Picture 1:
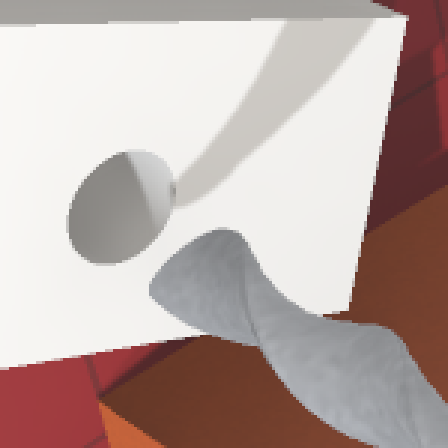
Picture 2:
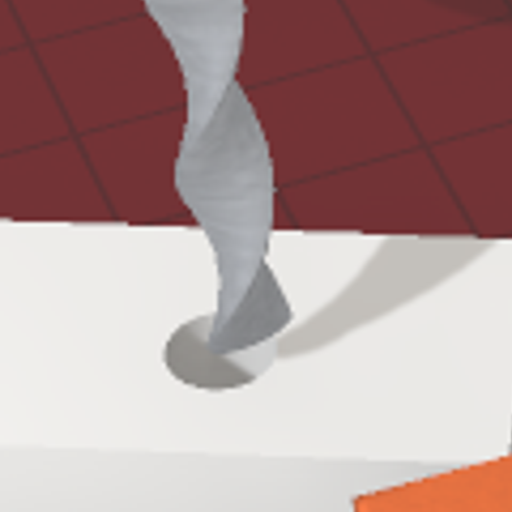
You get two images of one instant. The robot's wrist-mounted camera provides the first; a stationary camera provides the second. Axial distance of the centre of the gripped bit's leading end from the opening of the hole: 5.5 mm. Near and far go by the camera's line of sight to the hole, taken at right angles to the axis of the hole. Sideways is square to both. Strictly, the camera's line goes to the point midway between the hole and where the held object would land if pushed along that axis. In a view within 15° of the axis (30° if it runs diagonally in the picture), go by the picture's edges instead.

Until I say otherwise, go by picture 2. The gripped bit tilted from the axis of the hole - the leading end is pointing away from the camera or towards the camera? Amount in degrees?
0°

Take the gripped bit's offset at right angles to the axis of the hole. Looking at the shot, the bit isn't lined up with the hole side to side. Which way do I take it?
Left

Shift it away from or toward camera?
Away

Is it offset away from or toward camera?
Toward

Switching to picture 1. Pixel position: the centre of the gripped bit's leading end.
(190, 262)

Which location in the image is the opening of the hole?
(122, 207)

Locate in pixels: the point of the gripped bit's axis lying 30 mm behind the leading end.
(417, 415)

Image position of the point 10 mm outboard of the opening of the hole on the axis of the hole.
(195, 250)

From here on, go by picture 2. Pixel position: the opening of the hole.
(221, 350)

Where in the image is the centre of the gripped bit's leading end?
(249, 330)

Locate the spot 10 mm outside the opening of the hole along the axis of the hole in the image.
(211, 265)

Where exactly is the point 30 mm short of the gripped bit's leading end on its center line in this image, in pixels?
(205, 64)

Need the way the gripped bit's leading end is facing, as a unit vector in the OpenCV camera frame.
[0.06, 0.77, 0.63]

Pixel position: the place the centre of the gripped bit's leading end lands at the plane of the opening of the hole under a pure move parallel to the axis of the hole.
(254, 377)

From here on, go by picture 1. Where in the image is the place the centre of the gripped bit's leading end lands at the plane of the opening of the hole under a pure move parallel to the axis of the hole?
(151, 239)
